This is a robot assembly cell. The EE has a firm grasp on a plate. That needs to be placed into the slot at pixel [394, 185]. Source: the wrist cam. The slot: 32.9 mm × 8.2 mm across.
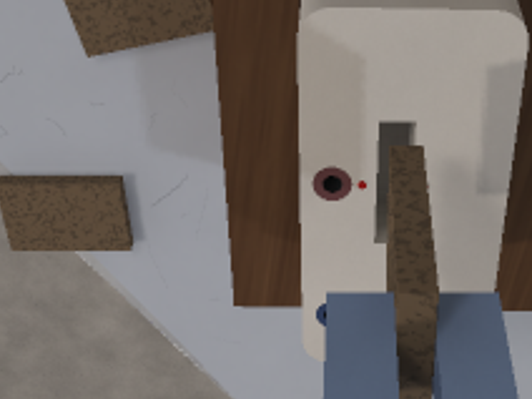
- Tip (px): (403, 212)
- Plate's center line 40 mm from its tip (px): (412, 335)
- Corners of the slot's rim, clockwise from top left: (379, 121), (416, 121), (408, 243), (374, 243)
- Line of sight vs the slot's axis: 32°
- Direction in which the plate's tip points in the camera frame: [0.00, -0.63, 0.77]
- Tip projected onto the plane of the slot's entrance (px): (399, 152)
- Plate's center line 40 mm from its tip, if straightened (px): (412, 336)
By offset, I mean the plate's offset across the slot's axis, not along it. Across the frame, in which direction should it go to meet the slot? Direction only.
left
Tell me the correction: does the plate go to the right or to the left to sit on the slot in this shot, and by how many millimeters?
To the left, 2 millimeters
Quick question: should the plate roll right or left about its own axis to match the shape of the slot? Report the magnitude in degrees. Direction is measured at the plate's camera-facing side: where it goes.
Right, 1°
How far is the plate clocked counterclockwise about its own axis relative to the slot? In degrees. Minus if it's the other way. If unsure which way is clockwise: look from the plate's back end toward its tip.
+1
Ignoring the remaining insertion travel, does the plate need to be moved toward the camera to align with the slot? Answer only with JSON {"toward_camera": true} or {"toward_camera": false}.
{"toward_camera": false}
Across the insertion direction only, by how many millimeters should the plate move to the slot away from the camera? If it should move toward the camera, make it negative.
+9 mm
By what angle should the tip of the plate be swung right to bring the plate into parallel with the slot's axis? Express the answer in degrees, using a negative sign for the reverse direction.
0
